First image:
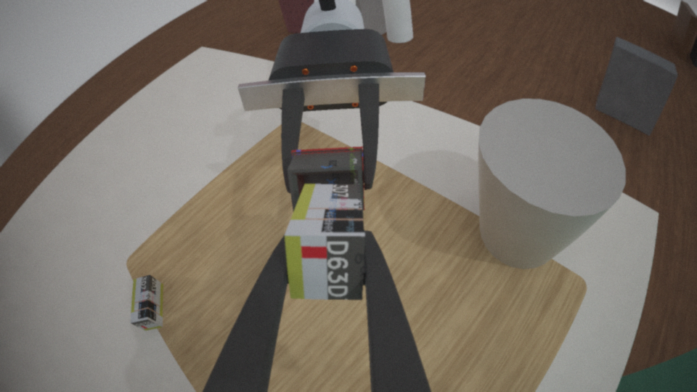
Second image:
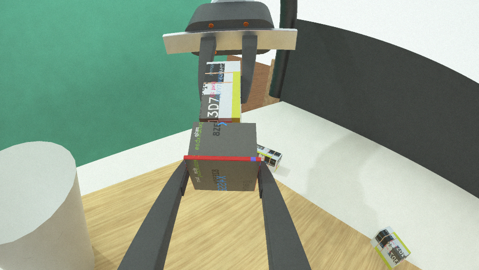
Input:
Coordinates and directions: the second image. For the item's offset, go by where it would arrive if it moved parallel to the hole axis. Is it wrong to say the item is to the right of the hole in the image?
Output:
Yes
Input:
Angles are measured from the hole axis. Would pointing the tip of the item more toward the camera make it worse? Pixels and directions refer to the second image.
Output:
No
